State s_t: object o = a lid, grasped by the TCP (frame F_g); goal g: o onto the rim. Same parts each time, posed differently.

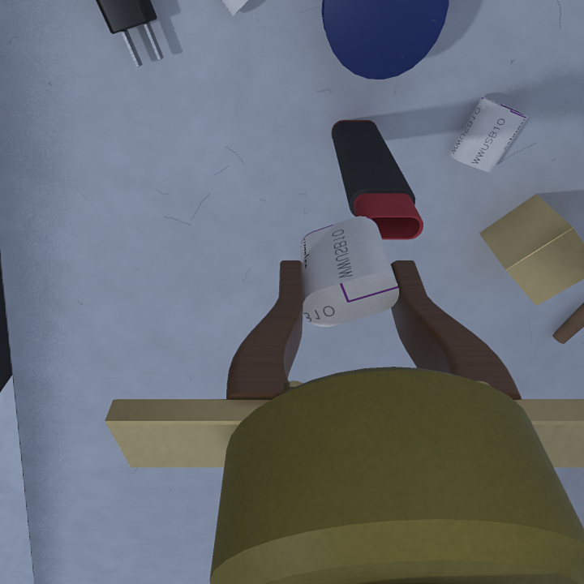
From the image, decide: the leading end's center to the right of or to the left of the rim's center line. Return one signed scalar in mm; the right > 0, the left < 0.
-19.9
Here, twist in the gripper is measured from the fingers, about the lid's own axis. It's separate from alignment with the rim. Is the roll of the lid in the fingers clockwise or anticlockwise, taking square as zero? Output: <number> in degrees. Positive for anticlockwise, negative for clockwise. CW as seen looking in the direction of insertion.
22
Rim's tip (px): (391, 228)

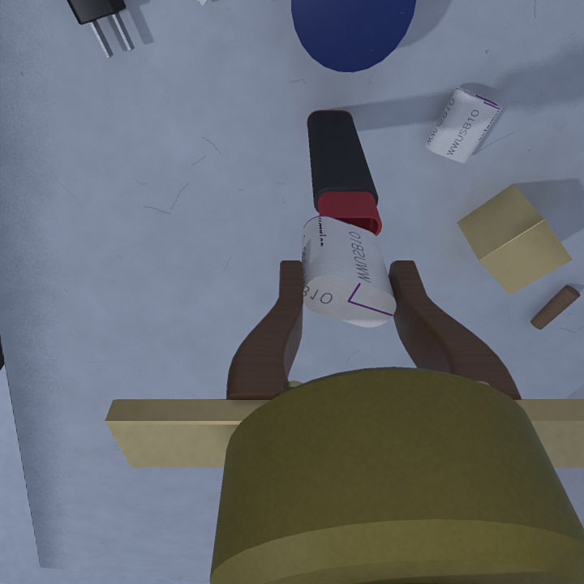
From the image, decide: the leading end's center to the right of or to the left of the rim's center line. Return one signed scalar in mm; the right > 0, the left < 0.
-4.9
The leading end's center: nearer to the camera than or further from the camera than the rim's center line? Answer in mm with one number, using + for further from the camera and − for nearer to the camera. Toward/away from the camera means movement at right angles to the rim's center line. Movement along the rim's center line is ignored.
-3.7
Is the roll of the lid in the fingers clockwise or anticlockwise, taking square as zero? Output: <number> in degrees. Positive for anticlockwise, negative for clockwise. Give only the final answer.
-22
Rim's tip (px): (351, 227)

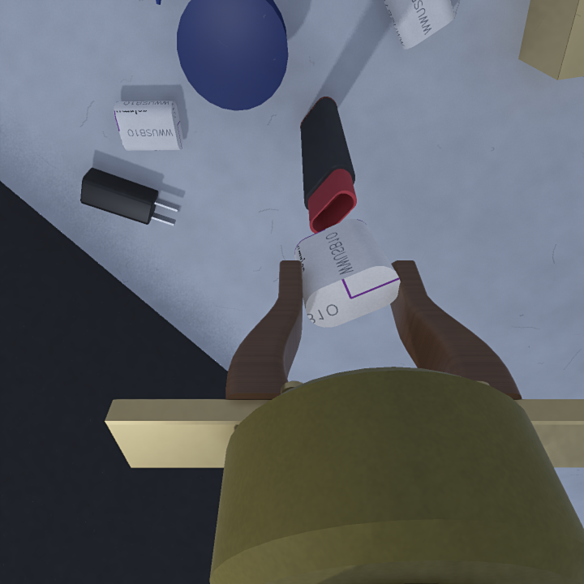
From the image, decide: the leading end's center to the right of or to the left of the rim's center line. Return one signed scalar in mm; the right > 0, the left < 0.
-1.9
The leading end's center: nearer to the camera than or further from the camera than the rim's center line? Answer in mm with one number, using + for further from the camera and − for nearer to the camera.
-1.8
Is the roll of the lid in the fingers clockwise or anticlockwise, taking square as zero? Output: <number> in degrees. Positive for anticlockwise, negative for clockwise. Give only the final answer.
24
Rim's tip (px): (332, 213)

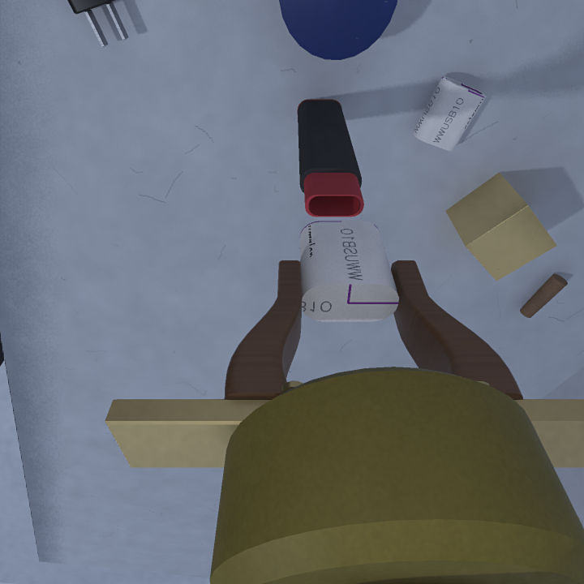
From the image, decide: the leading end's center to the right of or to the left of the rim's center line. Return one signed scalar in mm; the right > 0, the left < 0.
0.0
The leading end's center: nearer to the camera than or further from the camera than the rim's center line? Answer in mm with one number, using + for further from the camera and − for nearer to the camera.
0.0
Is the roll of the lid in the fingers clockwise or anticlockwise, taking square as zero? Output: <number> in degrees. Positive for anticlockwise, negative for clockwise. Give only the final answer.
0
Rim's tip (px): (334, 205)

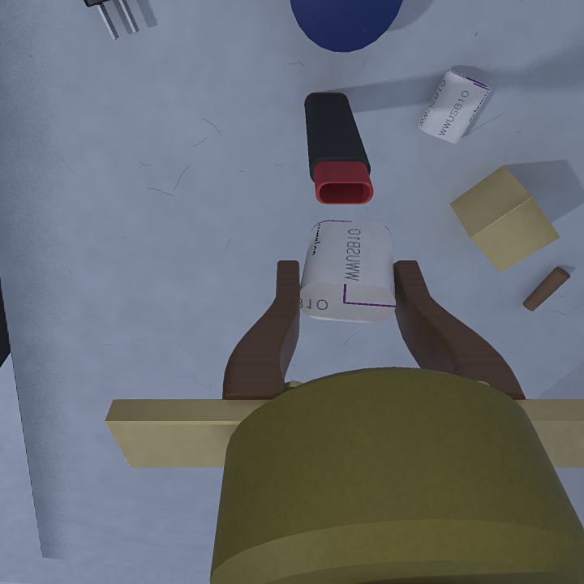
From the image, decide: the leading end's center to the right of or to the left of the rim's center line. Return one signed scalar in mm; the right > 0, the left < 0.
-1.2
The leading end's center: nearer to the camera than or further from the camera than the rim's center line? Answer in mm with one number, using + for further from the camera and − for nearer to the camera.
1.9
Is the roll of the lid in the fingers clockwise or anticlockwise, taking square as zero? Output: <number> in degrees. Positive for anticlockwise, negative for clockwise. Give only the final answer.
2
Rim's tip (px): (344, 193)

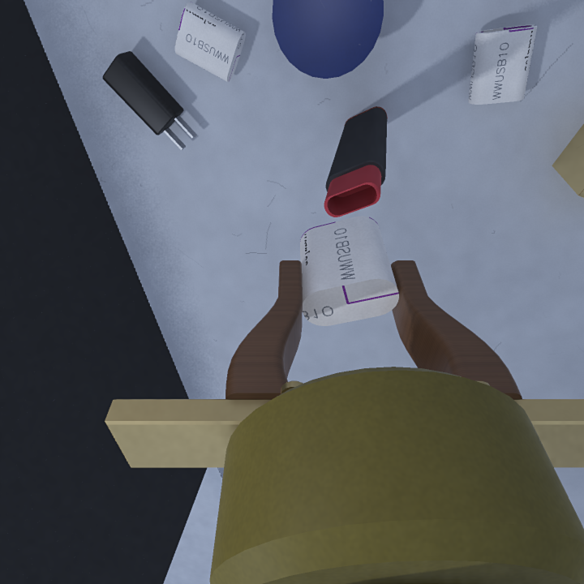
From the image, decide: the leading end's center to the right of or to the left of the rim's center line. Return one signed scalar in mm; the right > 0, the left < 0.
-1.8
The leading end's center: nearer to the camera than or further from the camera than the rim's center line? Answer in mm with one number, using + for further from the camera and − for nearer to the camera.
2.4
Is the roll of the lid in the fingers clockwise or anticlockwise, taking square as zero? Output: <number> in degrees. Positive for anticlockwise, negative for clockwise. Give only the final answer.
16
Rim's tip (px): (351, 200)

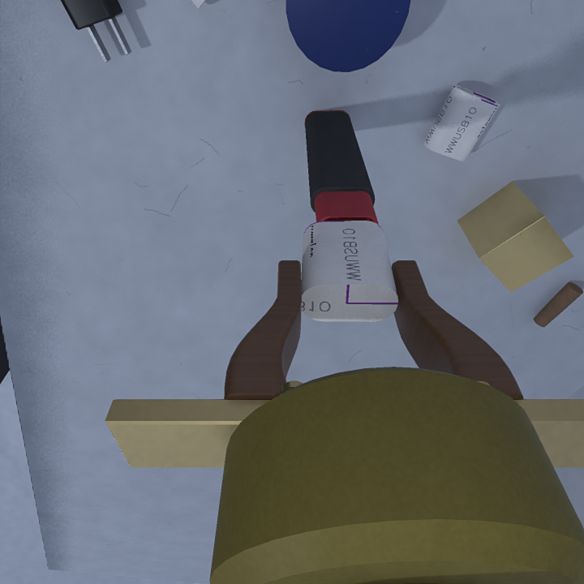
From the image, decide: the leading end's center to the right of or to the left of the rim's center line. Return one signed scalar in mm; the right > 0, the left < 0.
-2.3
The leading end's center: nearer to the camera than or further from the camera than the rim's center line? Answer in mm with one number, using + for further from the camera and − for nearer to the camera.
-3.9
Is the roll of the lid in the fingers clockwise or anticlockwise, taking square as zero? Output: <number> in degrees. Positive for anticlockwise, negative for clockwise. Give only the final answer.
2
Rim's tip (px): (347, 227)

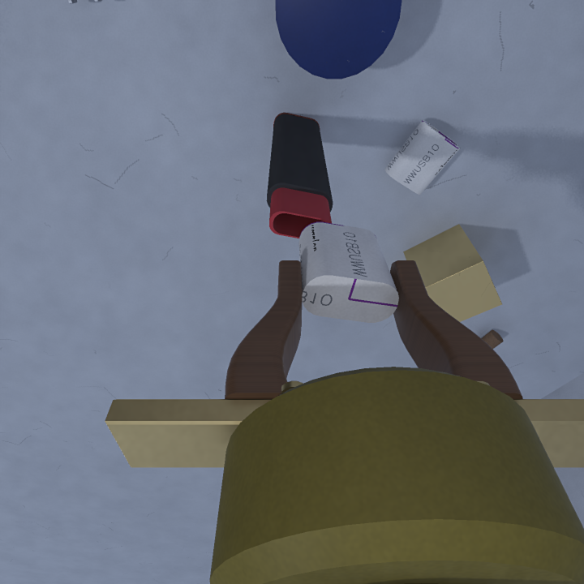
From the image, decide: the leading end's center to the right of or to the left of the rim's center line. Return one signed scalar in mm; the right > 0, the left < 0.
13.1
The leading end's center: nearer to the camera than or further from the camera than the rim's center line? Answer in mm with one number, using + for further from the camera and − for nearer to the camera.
5.0
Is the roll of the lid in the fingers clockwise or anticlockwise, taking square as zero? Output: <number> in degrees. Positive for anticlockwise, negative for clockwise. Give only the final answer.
-10
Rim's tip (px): (300, 227)
